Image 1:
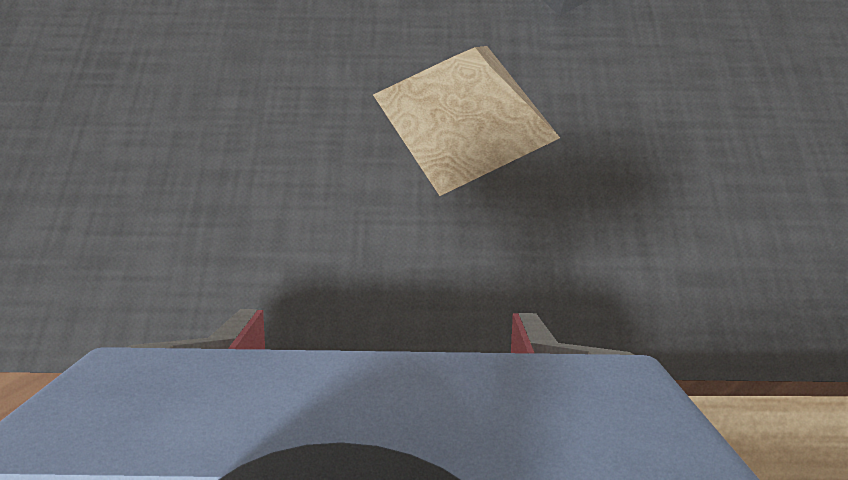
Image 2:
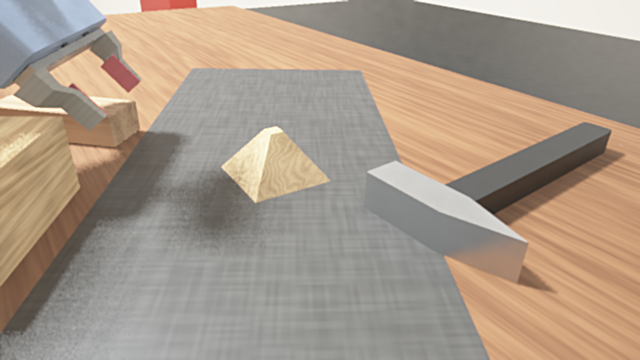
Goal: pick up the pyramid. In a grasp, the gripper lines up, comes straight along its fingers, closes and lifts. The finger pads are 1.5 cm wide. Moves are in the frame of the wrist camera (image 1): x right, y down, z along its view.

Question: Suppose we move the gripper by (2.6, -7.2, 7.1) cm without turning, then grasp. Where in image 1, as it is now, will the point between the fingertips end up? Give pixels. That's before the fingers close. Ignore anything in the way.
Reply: (462, 129)

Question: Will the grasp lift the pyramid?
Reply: No.

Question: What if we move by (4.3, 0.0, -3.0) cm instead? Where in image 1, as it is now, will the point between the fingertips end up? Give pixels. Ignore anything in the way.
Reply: (559, 354)

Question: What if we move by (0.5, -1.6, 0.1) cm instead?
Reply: (404, 278)

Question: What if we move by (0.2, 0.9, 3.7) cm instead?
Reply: (398, 345)

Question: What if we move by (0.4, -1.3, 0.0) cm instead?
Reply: (401, 288)

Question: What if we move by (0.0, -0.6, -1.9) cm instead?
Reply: (383, 322)

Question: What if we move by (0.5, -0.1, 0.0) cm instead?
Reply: (404, 332)
